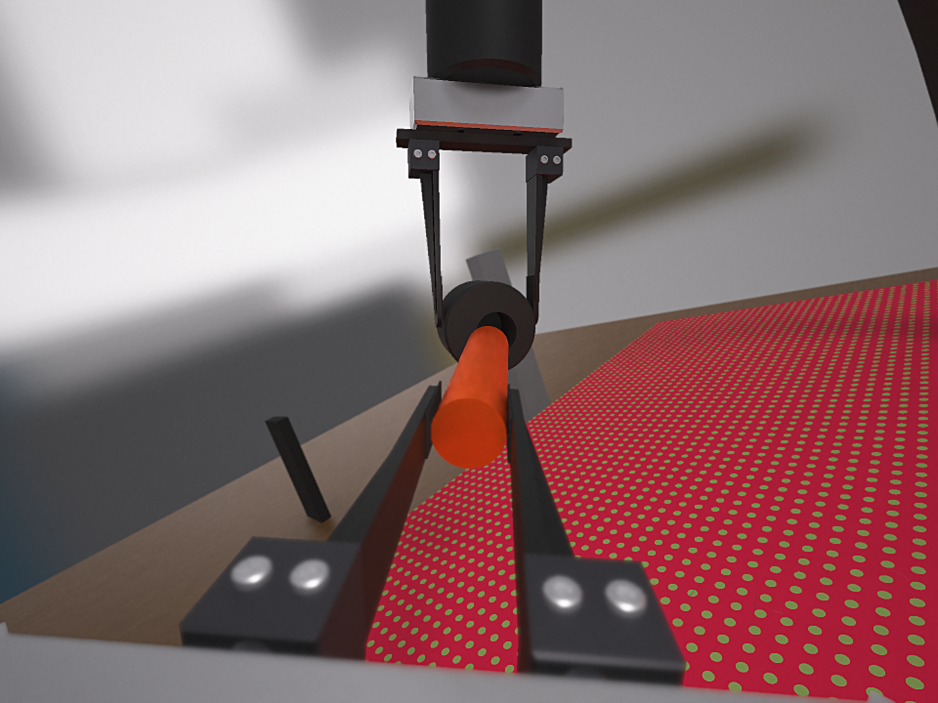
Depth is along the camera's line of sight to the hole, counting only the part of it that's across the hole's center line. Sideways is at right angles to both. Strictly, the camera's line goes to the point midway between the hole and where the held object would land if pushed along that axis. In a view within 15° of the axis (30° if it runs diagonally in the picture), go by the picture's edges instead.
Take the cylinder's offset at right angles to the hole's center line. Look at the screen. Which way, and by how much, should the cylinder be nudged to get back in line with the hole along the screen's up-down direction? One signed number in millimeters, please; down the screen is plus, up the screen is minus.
-9.5 mm
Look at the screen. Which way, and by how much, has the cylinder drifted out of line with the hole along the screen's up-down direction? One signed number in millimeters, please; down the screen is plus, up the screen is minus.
+9.5 mm
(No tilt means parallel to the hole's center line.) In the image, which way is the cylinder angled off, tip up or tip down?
Tip up
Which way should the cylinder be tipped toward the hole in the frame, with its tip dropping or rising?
dropping
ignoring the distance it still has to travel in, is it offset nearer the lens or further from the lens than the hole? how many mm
nearer the lens, 6.8 mm
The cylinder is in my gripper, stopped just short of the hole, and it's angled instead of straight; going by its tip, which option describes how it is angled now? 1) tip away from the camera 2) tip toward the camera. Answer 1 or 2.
1
